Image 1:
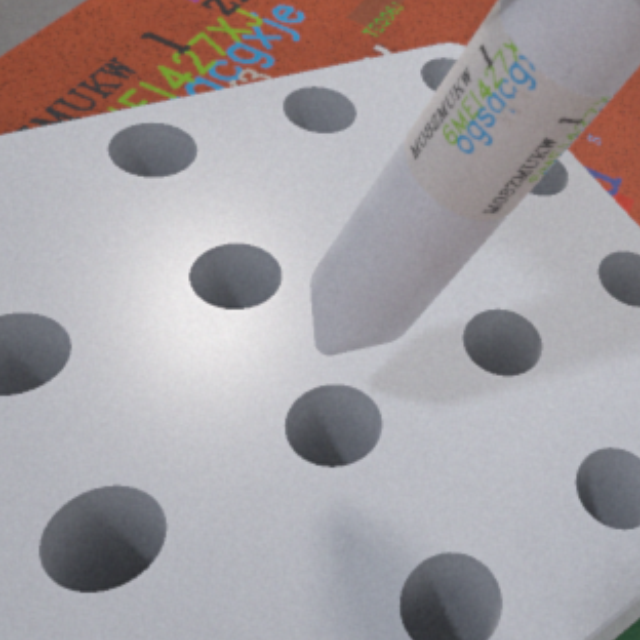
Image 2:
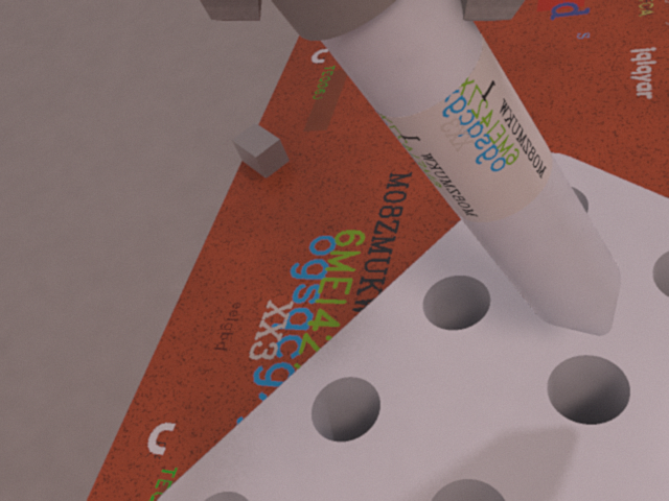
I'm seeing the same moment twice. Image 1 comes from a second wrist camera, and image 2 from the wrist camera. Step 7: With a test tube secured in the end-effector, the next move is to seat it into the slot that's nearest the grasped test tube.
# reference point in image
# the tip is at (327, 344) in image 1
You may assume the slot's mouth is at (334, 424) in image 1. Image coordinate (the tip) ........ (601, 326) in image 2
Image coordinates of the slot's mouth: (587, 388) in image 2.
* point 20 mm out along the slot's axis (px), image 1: (342, 375)
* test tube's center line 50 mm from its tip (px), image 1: (445, 192)
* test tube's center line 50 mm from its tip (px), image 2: (512, 197)
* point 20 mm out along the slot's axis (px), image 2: (585, 347)
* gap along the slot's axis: 28.9 mm
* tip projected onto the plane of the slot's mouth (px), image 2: (603, 388)
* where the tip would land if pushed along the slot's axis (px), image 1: (318, 418)
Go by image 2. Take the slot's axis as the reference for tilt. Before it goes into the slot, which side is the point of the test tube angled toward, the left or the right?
It's angled toward the right.
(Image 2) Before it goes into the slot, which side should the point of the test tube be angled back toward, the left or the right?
It should be angled back toward the left.
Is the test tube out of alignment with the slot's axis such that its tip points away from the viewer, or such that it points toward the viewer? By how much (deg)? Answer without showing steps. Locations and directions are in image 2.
away, 4°
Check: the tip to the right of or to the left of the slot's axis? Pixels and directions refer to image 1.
left
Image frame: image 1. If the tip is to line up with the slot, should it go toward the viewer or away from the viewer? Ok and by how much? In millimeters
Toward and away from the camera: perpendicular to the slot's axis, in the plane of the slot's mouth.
toward, 1.0 mm
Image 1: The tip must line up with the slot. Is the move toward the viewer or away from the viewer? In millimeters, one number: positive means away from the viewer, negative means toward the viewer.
-1.0
